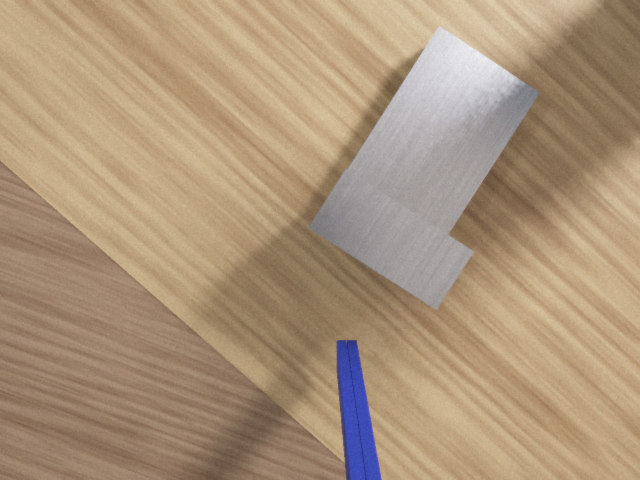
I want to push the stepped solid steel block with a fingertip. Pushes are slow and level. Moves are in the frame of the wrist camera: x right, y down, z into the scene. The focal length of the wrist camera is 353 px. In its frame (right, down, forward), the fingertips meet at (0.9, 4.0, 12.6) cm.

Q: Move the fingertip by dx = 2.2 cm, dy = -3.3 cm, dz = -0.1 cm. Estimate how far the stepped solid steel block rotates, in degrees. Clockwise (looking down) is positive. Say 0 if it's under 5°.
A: -8
